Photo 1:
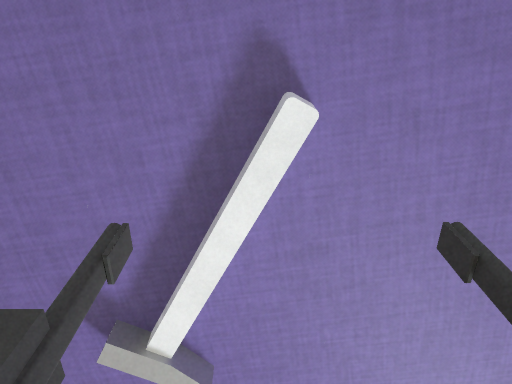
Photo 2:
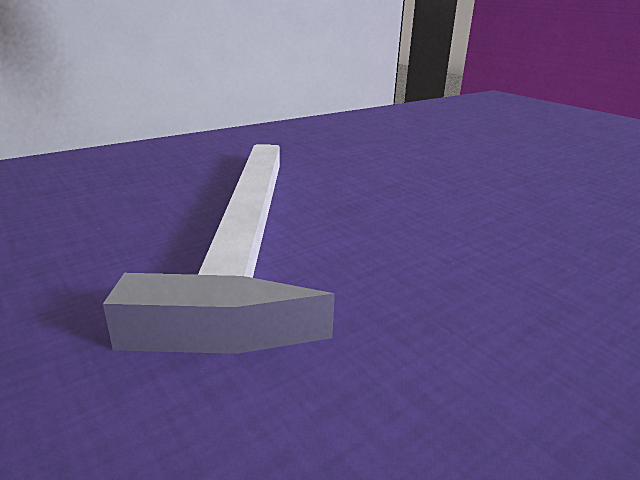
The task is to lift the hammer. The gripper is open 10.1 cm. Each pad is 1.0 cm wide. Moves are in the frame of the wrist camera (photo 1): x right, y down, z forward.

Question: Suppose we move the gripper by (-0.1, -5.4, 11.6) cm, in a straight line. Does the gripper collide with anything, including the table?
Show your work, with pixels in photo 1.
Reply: Path of the gripper's tip: (285, 235) to (270, 130)
Height above the table: 14.3 cm to 1.5 cm
Nothing is in the way.
Answer: No.
